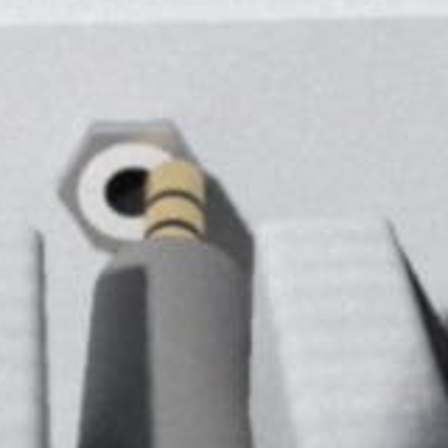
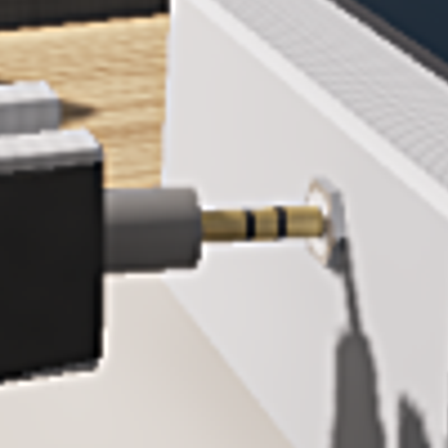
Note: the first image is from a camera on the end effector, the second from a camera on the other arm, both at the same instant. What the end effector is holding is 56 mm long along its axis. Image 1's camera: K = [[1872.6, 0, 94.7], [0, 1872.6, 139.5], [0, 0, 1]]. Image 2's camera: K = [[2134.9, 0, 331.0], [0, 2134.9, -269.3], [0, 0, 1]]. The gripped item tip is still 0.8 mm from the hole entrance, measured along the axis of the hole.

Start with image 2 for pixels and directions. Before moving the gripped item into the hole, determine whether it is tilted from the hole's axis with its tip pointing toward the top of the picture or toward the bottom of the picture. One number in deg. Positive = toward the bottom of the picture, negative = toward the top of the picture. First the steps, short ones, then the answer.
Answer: Tip at (320, 221)
20 mm back along its center line: (135, 230)
If it were straight, that would be at (139, 237)
The difference has a component of 7.5 px toward the top of the picture
At about 10.01 px/mm, that's 7.5 / 10.01 = 0.7 mm
Its back end leans asin(0.7 / 20) = 2° that way, so its tip points toward the bottom of the picture
So: 2
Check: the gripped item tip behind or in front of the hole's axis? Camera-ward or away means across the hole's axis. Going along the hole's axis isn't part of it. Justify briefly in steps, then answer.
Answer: Image 2: tip at (320, 221), hole at (318, 222)
Image 1: tip at (175, 180), hole at (133, 192)
Let g be the gap along the axis, d the offset away from image 2's camera, and s the offset downward in image 2
s ≈ -0.1 mm
In image 2 it looks -0.3 mm out along the axis: 0.93 g + 0.36 d = -0.3
In image 1 it looks 2.6 mm across the axis (right is positive): -0.95 d + 0.32 s = 2.6
Solving: g = 0.7 mm, d = -2.8 mm
So: in front
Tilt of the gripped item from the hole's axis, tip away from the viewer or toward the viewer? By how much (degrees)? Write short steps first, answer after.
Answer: If it were straight, the gripped item would be seen about 69° from end-on
It's seen about 72° from end-on
Its back end leans 72 - 69 = 3° away from the viewer, so its tip points toward the viewer
So: toward, 3 degrees
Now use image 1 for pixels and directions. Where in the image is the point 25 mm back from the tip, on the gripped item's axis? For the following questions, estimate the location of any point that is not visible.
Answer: (167, 424)
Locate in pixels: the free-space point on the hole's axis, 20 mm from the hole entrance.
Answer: (147, 380)
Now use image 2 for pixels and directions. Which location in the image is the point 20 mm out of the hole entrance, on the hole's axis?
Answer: (138, 238)
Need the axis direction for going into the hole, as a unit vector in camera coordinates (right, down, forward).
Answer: [0.93, 0.00, 0.38]
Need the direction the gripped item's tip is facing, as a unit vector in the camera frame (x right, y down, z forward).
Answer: [0.95, 0.02, 0.31]
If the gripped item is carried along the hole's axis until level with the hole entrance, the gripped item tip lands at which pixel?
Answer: (327, 220)
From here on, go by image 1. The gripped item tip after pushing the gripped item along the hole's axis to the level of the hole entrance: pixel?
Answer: (174, 174)
